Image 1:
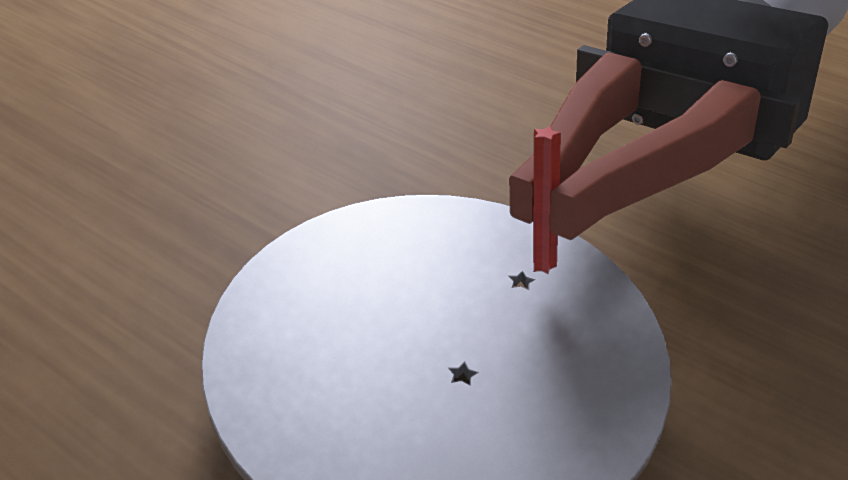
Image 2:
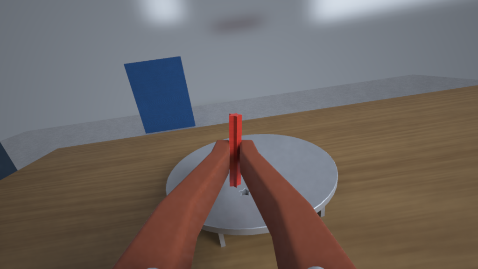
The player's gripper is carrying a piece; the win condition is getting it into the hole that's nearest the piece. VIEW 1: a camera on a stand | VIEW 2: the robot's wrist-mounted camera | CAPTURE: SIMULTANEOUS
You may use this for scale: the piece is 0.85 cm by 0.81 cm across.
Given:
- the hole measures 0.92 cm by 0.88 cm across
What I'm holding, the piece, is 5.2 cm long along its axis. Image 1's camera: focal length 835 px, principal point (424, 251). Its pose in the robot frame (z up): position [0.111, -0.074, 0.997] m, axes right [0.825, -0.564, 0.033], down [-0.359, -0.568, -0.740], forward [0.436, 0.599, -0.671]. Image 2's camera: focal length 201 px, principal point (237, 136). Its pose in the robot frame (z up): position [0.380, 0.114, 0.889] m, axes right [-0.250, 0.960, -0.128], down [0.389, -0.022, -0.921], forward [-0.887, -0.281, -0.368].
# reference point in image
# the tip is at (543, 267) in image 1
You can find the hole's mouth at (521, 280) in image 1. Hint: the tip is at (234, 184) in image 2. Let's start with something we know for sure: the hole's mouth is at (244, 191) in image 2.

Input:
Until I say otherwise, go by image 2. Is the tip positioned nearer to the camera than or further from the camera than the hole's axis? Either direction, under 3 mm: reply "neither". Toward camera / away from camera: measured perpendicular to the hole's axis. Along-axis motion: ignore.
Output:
neither
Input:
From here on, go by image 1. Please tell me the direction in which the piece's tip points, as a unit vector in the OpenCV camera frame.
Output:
[0.07, 0.79, 0.60]
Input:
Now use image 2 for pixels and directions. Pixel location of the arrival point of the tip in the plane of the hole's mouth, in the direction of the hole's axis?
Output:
(236, 194)
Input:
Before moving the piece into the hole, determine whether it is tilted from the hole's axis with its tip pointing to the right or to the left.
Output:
left
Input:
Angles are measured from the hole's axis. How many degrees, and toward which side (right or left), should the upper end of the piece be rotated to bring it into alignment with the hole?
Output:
8° to the left
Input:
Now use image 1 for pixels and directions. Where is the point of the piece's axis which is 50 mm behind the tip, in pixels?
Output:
(546, 138)
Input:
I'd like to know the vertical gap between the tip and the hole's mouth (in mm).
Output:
9.0 mm
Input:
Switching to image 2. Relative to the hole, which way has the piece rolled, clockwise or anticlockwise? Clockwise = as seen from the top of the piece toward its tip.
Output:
clockwise
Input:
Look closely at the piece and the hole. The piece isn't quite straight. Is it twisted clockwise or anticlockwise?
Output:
clockwise
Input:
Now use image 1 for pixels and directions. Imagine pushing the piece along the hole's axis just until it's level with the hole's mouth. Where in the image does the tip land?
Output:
(540, 286)
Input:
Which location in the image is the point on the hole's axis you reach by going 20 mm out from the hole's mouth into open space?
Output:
(528, 237)
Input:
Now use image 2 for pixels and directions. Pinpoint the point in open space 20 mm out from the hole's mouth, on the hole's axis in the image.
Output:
(241, 168)
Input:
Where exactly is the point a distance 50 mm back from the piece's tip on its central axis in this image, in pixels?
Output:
(234, 117)
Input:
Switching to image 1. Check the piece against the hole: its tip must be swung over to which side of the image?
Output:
Left
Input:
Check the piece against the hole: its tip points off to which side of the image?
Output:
Right
